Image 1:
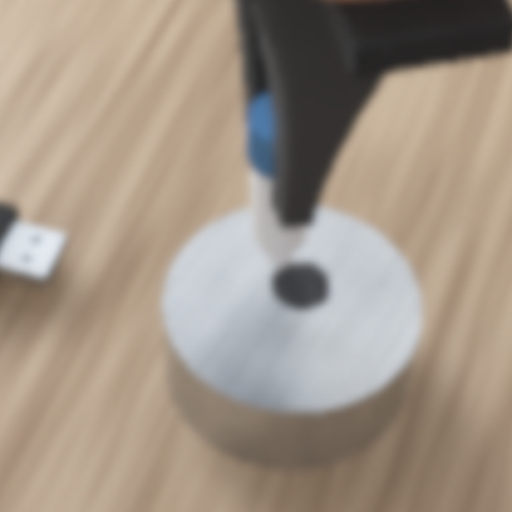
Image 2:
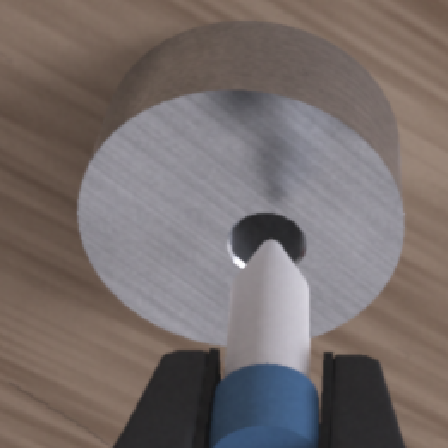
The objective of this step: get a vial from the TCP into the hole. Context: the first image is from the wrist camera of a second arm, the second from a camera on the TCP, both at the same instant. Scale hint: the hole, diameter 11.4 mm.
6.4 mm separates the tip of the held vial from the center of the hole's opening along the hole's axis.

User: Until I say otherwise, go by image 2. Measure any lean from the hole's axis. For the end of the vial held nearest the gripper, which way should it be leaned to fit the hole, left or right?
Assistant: left
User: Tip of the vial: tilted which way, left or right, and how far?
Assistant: 3° to the left
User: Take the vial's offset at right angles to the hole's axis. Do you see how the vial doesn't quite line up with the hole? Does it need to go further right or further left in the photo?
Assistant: It needs to go further left.
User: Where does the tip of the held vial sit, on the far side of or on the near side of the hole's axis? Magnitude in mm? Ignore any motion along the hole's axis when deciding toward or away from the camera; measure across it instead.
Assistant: Near side, 4.9 mm
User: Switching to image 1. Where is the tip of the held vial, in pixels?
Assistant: [277, 263]
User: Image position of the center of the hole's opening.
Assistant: [301, 284]
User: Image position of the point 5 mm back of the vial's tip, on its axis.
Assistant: [278, 246]
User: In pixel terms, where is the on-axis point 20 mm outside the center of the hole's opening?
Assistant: [307, 219]
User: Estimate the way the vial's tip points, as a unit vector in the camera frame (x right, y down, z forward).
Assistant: [0.02, 0.66, 0.75]
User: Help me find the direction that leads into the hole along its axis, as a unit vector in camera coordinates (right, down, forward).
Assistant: [0.01, 0.62, 0.78]
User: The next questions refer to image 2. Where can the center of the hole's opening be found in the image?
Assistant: [266, 244]
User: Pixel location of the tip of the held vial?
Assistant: [271, 246]
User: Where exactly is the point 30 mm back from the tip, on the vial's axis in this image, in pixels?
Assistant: [266, 403]
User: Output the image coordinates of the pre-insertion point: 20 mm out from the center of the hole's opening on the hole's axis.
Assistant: [256, 336]
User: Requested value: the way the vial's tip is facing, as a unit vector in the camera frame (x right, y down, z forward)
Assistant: [-0.03, -0.52, 0.85]
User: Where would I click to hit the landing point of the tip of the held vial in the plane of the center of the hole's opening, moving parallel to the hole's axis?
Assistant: [273, 219]
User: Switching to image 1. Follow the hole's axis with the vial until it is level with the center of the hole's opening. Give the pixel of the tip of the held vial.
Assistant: [276, 284]
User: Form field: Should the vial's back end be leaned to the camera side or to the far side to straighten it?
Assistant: The back end should be leaned 2° to the camera side.
